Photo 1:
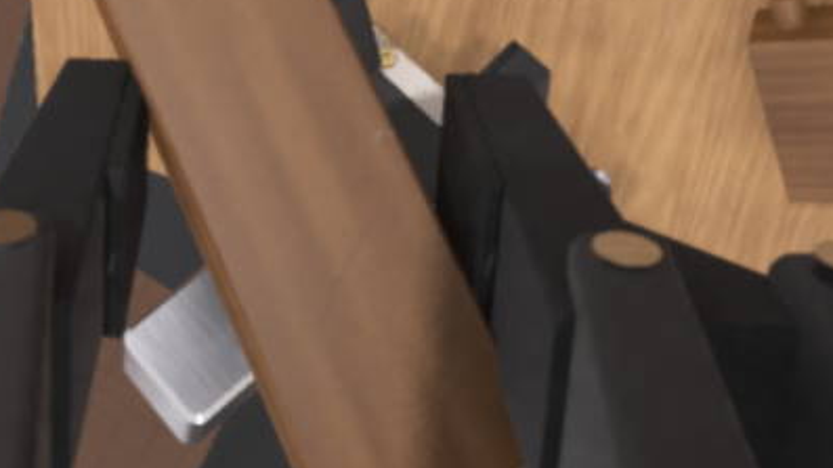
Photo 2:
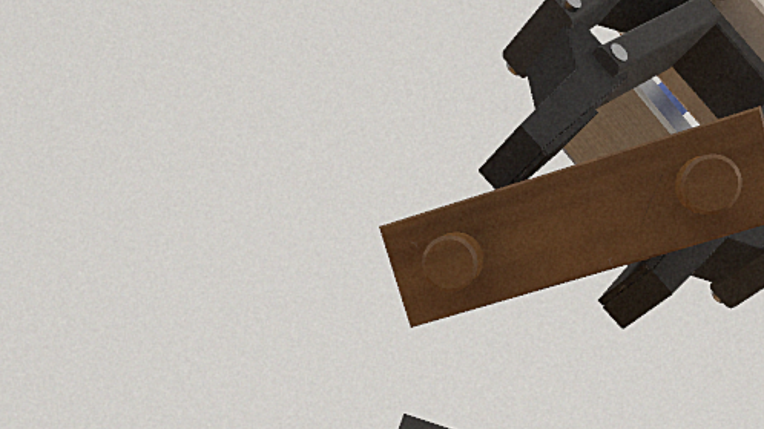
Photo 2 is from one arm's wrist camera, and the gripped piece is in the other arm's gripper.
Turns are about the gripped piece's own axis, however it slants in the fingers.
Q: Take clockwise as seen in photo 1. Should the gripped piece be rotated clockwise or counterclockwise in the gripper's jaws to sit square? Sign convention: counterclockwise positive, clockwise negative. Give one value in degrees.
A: -26

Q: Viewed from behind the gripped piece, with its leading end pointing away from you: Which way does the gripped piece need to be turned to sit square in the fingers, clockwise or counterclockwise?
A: clockwise
